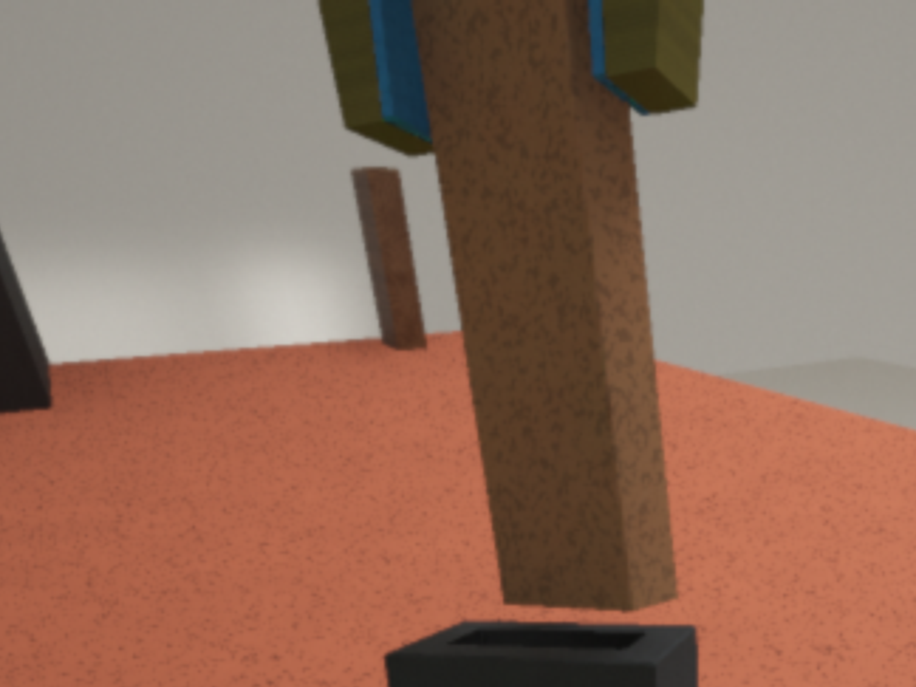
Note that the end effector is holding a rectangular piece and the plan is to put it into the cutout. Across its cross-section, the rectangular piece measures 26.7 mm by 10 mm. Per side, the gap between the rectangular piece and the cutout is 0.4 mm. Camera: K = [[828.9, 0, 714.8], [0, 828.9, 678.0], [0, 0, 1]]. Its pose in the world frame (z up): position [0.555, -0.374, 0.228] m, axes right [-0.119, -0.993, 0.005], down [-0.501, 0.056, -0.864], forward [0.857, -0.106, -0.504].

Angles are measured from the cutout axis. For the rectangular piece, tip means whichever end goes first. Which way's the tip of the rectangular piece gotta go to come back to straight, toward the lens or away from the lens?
Away

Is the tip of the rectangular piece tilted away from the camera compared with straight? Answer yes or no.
no

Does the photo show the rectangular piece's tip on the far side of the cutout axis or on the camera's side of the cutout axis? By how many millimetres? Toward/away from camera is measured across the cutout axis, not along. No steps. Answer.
0.0 mm

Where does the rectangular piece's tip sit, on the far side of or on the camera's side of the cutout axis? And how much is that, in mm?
0.0 mm

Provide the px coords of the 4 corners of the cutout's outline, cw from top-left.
(444, 644), (480, 628), (648, 632), (625, 649)

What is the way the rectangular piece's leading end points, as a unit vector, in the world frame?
[-0.27, -0.06, -0.96]

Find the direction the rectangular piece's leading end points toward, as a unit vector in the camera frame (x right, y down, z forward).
[0.09, 0.96, 0.26]

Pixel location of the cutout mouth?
(548, 638)

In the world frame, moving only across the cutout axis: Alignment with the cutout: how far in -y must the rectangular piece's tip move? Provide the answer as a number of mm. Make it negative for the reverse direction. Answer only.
-6.1

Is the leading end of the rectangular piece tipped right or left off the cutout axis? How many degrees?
right, 3°

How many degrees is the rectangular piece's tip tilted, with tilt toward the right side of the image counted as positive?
3°

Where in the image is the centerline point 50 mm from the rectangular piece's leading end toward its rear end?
(539, 224)

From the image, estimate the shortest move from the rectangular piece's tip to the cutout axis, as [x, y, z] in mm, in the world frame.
[-0.4, 6.1, 0.1]

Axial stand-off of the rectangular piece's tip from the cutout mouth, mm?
5.1 mm

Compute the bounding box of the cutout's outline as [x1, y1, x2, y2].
[444, 628, 648, 649]

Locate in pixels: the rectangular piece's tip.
(588, 601)

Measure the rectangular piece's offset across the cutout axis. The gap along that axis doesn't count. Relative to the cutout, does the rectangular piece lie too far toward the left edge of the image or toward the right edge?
It lies too far toward the right edge.

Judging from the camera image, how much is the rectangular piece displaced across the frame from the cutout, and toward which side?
6.1 mm toward the right

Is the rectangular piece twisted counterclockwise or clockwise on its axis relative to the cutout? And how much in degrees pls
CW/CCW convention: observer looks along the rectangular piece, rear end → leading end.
clockwise, 24°

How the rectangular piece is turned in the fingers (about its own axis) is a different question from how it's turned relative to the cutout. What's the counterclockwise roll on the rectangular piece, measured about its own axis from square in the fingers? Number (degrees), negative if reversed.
-16

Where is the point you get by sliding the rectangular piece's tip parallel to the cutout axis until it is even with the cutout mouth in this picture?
(590, 635)
